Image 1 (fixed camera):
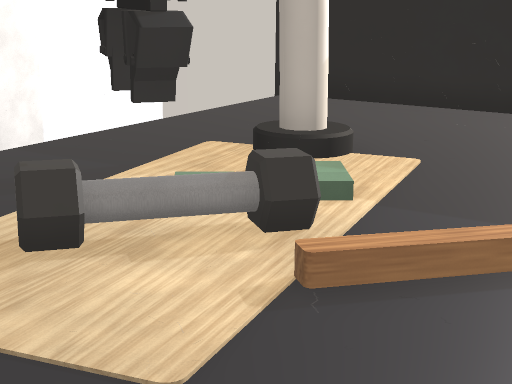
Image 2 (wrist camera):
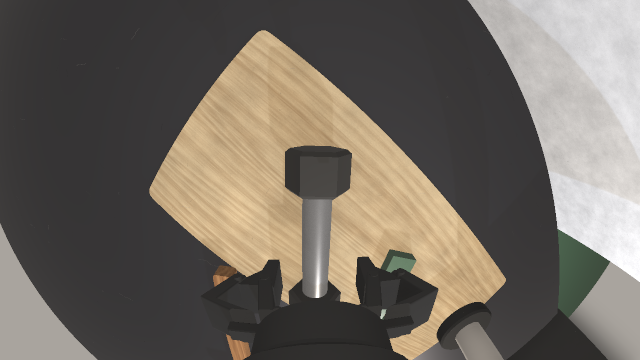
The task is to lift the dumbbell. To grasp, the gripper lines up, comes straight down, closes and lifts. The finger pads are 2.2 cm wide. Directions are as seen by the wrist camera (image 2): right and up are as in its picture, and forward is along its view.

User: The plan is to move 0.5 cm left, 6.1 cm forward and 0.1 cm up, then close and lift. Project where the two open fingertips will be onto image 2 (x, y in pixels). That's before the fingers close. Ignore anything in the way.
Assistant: (286, 246) and (340, 244)

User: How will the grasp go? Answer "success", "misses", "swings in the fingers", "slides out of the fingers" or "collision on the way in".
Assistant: success

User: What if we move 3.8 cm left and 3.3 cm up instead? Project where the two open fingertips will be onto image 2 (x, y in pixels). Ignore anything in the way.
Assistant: (220, 221) and (294, 221)

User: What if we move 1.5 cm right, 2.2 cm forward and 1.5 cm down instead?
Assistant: (307, 281) and (371, 277)
